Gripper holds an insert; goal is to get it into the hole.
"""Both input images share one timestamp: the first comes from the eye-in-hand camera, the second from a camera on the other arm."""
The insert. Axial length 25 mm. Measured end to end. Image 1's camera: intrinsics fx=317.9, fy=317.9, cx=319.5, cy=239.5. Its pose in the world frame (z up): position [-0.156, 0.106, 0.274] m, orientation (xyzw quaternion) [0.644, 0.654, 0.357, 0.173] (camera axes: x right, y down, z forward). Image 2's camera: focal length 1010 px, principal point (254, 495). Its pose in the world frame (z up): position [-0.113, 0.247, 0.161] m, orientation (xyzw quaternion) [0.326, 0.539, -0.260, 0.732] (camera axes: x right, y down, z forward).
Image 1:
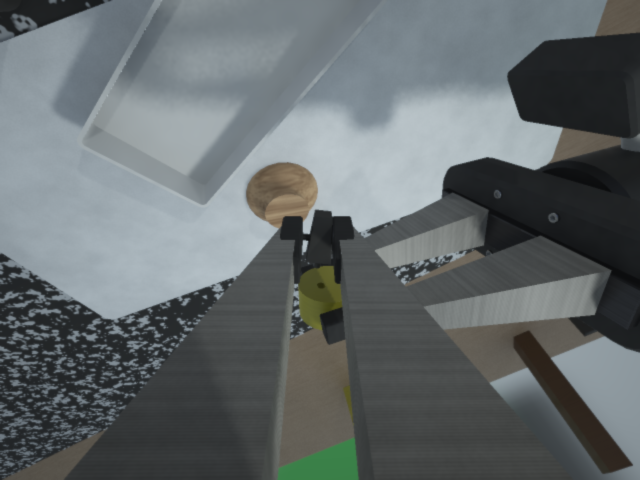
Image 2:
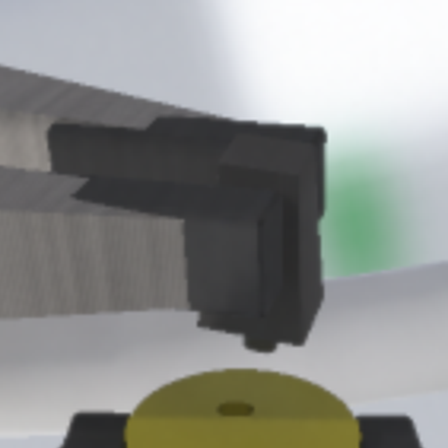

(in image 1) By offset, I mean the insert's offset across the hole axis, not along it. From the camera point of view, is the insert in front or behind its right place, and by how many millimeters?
Behind, 2.7 mm
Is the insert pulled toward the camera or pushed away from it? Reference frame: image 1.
pushed
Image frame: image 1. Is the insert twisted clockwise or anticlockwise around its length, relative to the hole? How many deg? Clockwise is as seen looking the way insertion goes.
Clockwise, 18 deg
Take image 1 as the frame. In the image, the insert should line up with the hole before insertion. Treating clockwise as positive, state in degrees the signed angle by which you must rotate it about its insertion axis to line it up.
-18°
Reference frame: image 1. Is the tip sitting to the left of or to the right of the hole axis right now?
Left
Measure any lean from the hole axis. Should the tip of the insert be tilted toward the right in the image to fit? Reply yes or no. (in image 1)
yes
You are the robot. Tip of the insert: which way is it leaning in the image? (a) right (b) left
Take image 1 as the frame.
b
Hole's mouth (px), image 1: (321, 285)
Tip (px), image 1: (316, 266)
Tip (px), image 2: (260, 345)
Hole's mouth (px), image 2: (235, 409)
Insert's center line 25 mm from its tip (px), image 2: (267, 157)
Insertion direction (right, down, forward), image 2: [-0.02, 0.79, 0.61]
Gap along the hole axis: 8.9 mm
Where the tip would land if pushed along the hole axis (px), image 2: (259, 405)
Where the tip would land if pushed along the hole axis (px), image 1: (317, 282)
